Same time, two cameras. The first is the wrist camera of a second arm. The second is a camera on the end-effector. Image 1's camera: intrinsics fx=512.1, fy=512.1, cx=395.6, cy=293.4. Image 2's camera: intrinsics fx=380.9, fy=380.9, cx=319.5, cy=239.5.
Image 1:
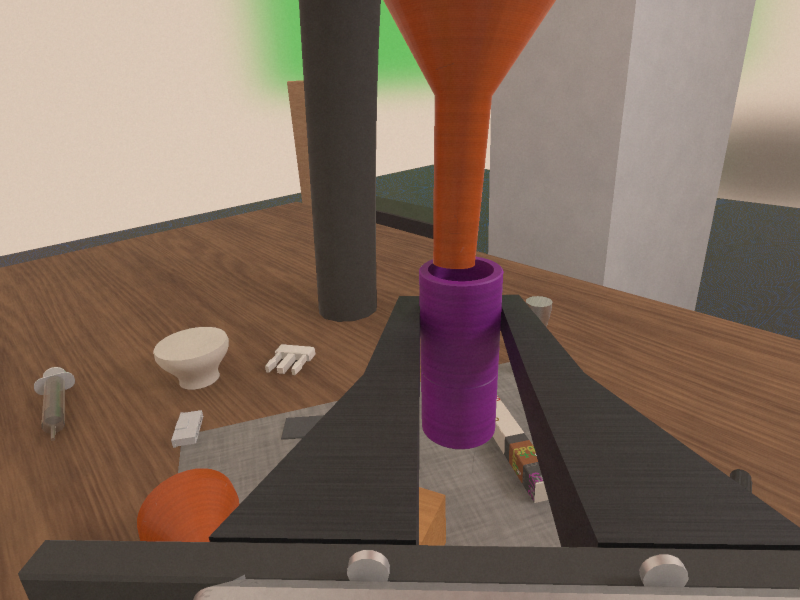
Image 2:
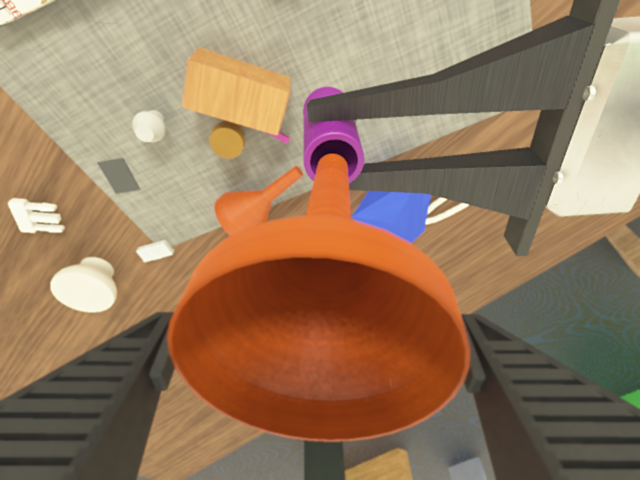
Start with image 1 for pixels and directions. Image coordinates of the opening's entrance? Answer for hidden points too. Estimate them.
[460, 268]
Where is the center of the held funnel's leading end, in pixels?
[453, 263]
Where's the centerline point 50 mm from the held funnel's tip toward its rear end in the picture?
[464, 67]
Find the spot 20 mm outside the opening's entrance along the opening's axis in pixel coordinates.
[461, 197]
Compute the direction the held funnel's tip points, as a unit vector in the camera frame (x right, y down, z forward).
[-0.02, 0.95, 0.31]
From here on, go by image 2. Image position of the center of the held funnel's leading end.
[332, 168]
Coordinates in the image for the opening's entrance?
[334, 161]
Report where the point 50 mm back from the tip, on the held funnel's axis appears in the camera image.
[325, 249]
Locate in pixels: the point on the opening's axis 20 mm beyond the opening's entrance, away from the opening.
[337, 189]
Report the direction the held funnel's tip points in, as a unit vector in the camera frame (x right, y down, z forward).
[0.06, -0.59, 0.80]
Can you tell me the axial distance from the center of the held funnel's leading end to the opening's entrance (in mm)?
1 mm
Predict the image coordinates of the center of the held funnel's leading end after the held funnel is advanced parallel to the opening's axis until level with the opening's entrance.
[332, 166]
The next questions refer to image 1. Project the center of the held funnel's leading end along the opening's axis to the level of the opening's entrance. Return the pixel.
[453, 268]
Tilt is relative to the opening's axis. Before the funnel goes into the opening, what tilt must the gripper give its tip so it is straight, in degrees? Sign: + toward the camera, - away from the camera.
-6°
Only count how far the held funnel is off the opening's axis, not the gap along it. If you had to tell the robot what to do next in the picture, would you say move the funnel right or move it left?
I'd say move it right.
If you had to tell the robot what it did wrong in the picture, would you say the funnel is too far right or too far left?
I'd say it's too far left.
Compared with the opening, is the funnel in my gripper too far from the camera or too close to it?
It's too far from the camera.
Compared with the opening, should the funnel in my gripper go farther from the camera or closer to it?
It should go closer to the camera.
